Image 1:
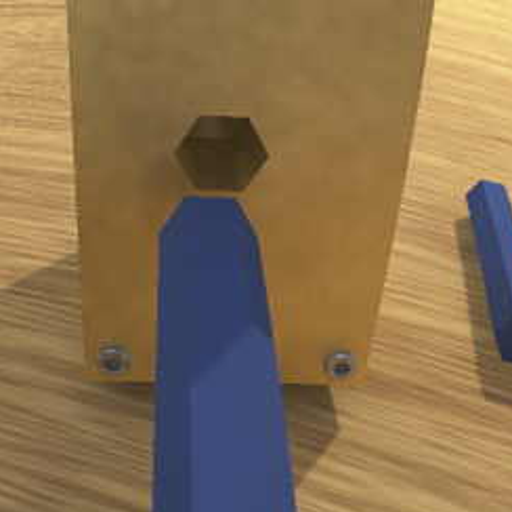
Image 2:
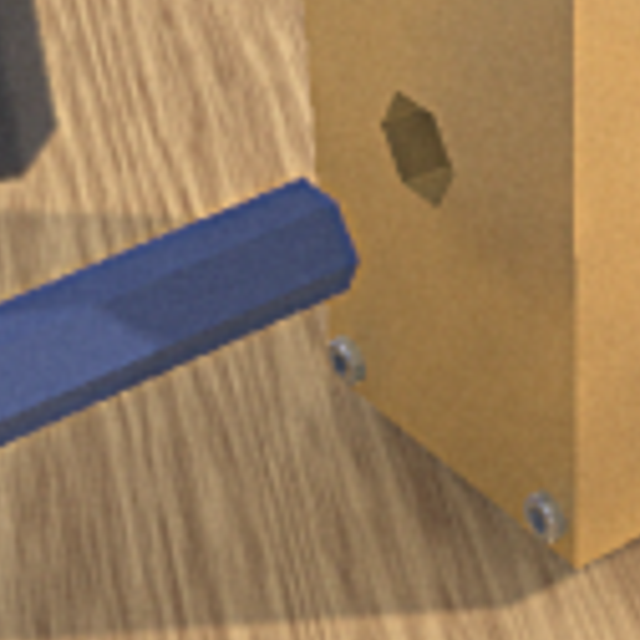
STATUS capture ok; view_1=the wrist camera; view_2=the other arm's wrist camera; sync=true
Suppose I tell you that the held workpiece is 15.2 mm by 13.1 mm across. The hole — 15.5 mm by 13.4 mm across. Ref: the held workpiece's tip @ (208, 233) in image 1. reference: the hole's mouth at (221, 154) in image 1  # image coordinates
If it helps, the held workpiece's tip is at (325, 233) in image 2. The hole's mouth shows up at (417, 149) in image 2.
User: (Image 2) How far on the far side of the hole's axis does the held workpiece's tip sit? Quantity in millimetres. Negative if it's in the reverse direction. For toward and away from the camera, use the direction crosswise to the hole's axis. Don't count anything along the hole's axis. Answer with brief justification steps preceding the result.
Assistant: Image 2: tip at (325, 233), hole at (417, 149)
Image 1: tip at (208, 233), hole at (221, 154)
Let g be the gap along the axis, d the offset away from image 2's camera, and s the offset downward in image 2
s ≈ 5.4 mm
In image 2 it looks 14.2 mm out along the axis: 0.88 g + 0.48 d = 14.2
In image 1 it looks -4.7 mm across the axis (right is positive): -0.93 d + 0.38 s = -4.7
Solving: g = 12.2 mm, d = 7.3 mm
=> 7.3

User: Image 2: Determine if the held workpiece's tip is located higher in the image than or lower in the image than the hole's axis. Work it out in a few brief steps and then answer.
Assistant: Tip at (325, 233), hole at (417, 149)
Gap along the axis ≈ 12.3 mm
Pushed straight in, it lands at (408, 200)
Its miss has a component of 44.0 px toward the bottom of the picture
Scale that way ≈ 8.09 px/mm
Offset = 44.0 / 8.09 = 5.4 mm
=> lower

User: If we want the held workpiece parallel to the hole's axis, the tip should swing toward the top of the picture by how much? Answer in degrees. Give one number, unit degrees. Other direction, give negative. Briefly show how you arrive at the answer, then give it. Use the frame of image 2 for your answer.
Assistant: Tip at (325, 233)
30 mm back along its center line: (105, 329)
If it were straight, that would be at (107, 321)
The difference has a component of 6.6 px toward the bottom of the picture
At about 8.66 px/mm, that's 6.6 / 8.66 = 0.8 mm
Its tail end leans asin(0.8 / 30) = 2° that way, so its tip points toward the top of the picture
=> -2

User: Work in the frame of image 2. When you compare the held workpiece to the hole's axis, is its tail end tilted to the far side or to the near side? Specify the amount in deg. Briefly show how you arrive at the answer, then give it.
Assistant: If it were straight, the held workpiece would be seen about 64° from end-on
It's seen about 67° from end-on
Its tail end leans 67 - 64 = 3° to the far side, so its tip points to the near side
=> 3° to the far side
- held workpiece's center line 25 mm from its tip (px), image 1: (215, 330)
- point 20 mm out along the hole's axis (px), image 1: (233, 205)
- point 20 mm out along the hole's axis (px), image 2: (278, 203)
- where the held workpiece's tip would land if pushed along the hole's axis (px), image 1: (203, 200)
